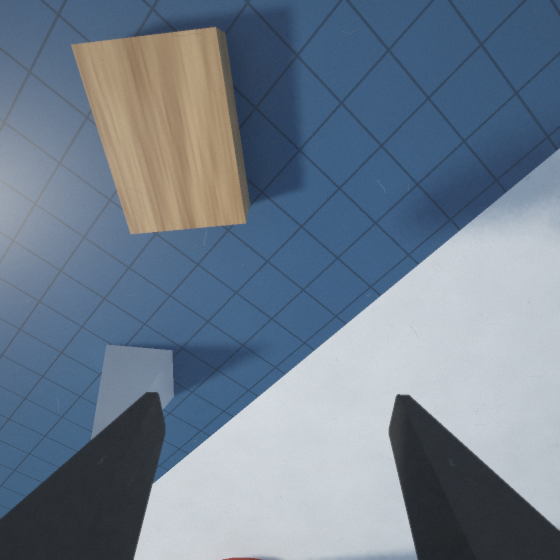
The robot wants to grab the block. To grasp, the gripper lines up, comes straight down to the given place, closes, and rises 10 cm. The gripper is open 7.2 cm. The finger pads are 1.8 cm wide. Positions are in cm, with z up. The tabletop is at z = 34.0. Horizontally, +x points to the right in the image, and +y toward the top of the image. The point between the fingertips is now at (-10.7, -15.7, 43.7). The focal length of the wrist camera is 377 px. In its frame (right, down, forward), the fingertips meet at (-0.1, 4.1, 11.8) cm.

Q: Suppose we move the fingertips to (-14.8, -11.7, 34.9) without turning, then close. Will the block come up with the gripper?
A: Yes.

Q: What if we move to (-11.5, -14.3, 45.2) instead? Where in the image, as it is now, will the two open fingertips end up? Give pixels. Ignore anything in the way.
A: (106, 418) and (382, 420)

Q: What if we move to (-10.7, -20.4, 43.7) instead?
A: (181, 500) and (372, 501)
